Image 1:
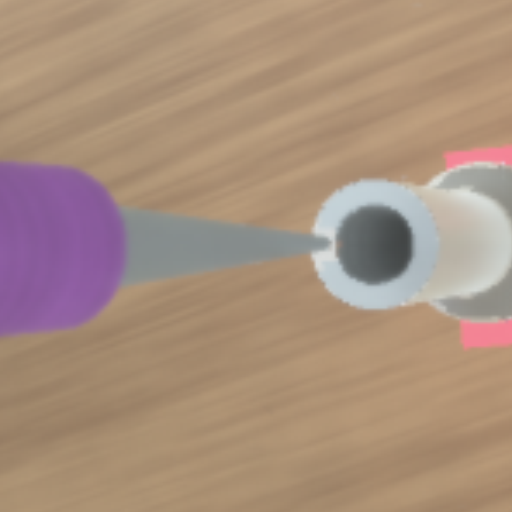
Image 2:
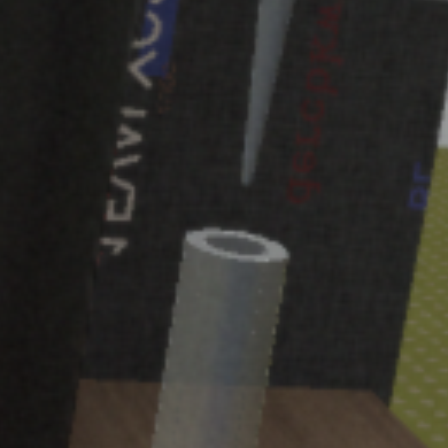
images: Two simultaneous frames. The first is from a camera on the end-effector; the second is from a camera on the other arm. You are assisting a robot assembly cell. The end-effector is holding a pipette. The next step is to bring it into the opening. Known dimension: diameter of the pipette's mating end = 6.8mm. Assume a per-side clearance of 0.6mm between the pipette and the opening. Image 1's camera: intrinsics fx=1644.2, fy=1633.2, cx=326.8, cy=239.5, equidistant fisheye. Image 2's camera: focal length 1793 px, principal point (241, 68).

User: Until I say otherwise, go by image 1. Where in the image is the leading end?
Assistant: (324, 243)
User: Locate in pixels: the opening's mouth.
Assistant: (374, 244)
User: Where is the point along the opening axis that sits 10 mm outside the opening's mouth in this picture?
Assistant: (349, 245)
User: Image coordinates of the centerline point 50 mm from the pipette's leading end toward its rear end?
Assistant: (44, 247)
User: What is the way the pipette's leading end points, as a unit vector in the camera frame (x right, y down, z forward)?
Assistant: [0.37, 0.00, 0.93]
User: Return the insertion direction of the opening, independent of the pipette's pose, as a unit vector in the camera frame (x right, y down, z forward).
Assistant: [0.26, 0.00, 0.97]
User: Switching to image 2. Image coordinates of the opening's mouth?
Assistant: (237, 245)
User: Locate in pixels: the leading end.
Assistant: (246, 182)
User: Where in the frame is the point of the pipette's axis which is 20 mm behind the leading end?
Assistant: (272, 26)
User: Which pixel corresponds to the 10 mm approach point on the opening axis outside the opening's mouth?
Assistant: (249, 167)
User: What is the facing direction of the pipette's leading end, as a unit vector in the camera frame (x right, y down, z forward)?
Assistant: [-0.16, 0.95, 0.28]
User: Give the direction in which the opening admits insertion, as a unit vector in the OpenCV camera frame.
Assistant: [-0.16, 0.97, 0.16]
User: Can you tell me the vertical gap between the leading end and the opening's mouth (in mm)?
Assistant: 9 mm
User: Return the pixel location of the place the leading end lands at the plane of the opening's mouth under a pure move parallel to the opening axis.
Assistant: (234, 250)
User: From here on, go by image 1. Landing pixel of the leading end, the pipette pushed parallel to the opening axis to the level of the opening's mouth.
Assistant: (347, 243)
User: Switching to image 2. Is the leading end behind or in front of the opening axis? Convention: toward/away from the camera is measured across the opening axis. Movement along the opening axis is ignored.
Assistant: in front
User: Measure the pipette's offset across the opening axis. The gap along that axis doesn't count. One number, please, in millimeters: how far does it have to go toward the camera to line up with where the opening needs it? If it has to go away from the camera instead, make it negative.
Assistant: -3 mm
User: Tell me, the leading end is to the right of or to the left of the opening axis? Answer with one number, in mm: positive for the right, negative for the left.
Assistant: 0
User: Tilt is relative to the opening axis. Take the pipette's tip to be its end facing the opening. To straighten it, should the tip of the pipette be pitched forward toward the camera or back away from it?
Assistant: The tip should be pitched forward toward the camera.
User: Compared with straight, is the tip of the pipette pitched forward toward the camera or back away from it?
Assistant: The tip is pitched back away from the camera.
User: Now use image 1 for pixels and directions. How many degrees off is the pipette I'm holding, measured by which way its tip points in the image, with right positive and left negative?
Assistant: 7°
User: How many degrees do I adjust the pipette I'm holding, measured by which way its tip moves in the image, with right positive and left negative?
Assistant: -7°
